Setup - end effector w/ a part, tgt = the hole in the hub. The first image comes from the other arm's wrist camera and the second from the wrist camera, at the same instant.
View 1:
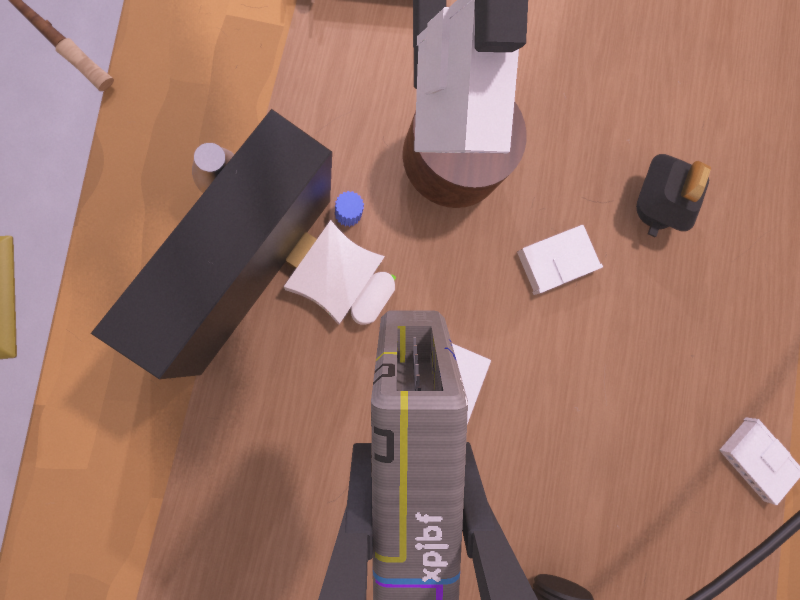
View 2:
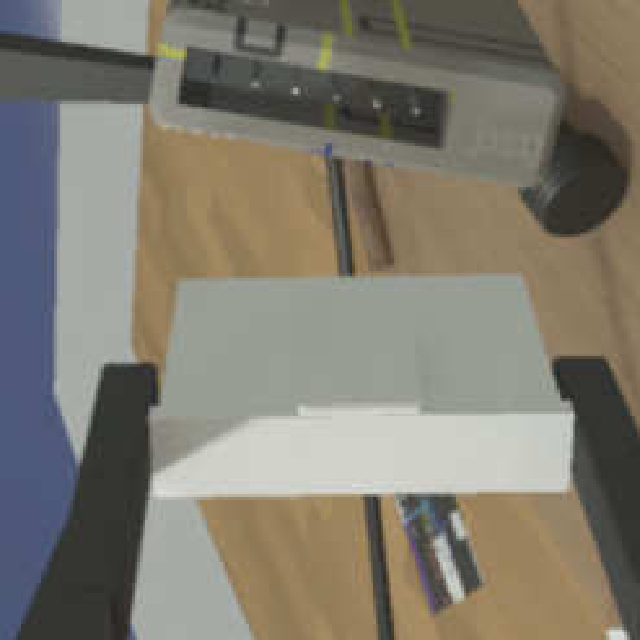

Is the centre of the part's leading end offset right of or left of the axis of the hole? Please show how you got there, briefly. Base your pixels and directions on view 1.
Leading end at (454, 152), hole at (416, 353)
Gap along the axis ≈ 44.5 mm
Pushed straight in, it lands at (447, 346)
Its miss has a component of 31.0 px right
Scale that way ≈ 4.28 px/mm
Offset = 31.0 / 4.28 = 7.2 mm
=> right
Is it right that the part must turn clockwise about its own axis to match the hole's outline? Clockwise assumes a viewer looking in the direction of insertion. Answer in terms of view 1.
yes
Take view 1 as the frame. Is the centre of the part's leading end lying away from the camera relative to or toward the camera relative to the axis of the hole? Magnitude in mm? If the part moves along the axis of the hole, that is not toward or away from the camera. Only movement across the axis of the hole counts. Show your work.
View 1: leading end at (454, 152), hole at (416, 353)
View 2: leading end at (350, 308), hole at (316, 98)
Let g be the gap along the axis, d the offset away from view 1's camera, and s the offset to the right in view 1
s ≈ 7.2 mm
In view 1 it looks 43.1 mm out along the axis: 0.93 g + 0.37 d - 0.01 s = 43.1
In view 2 it looks 2.3 mm across the axis (right is positive): 0.95 d - 0.32 s = 2.3
Solving: g = 44.5 mm, d = 4.8 mm
=> away, 4.8 mm
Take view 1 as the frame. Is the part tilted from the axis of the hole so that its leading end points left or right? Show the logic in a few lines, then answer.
Leading end at (454, 152)
20 mm back along its center line: (460, 50)
If it were straight, that would be at (457, 50)
The difference has a component of 2.7 px right
At about 4.91 px/mm, that's 2.7 / 4.91 = 0.5 mm
Its tail end leans asin(0.5 / 20) = 1° that way, so its leading end points left
=> left
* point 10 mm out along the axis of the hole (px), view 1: (417, 311)
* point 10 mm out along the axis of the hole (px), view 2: (318, 125)
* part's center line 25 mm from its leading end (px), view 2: (360, 447)
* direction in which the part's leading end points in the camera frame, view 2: [0.00, -0.34, 0.94]
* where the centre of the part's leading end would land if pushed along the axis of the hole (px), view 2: (335, 150)
